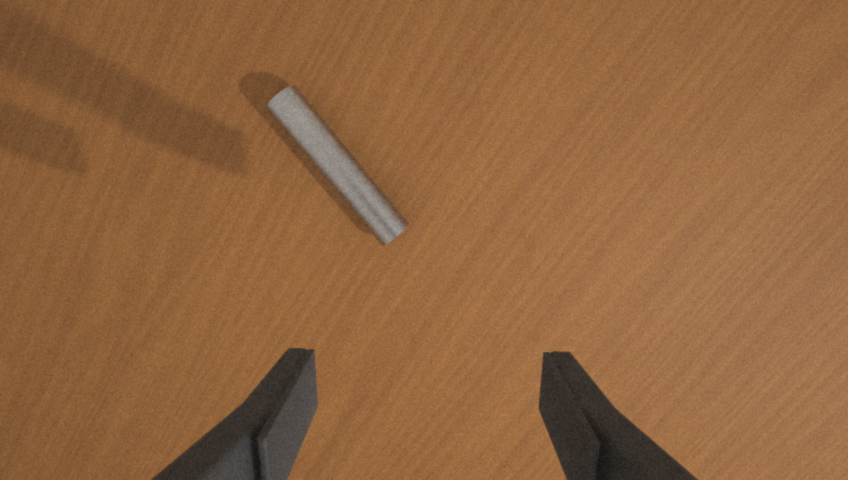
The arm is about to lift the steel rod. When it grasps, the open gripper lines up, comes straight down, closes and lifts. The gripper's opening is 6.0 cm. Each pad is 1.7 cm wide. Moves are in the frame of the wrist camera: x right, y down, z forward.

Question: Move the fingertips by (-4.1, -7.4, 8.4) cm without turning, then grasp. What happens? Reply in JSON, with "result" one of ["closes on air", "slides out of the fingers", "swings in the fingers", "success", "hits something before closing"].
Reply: {"result": "success"}

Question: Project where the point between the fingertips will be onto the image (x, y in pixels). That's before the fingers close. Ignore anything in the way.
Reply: (340, 162)

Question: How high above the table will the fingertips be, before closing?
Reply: 0.4 cm
